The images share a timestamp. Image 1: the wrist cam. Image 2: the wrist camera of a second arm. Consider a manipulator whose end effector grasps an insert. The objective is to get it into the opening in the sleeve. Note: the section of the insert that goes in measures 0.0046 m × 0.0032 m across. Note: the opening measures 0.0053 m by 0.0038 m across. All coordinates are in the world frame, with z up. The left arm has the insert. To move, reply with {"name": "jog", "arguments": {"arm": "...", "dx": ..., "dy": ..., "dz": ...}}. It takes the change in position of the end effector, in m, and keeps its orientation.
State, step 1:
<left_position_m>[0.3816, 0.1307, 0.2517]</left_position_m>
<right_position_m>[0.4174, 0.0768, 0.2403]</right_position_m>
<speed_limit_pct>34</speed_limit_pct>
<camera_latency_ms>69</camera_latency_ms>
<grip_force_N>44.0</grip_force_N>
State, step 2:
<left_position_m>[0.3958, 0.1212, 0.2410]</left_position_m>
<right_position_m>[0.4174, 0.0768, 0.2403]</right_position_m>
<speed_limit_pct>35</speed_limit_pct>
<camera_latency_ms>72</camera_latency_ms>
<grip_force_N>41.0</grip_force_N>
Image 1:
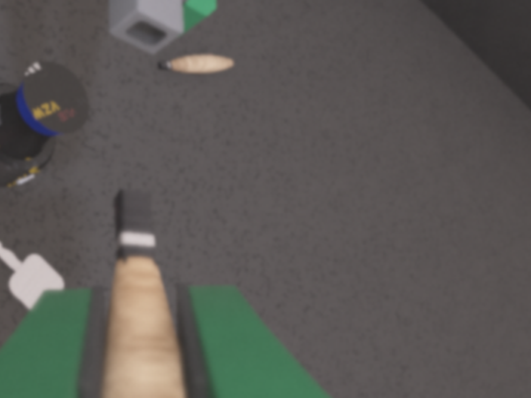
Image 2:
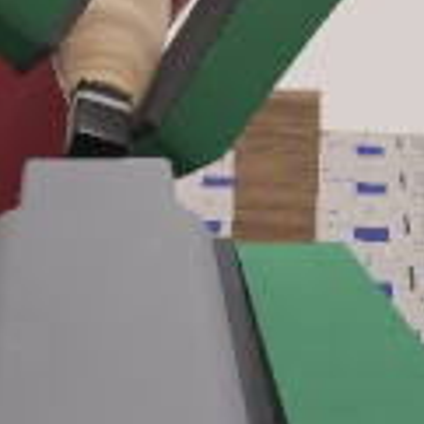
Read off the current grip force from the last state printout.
41.0 N
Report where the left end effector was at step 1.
[0.3816, 0.1307, 0.2517]
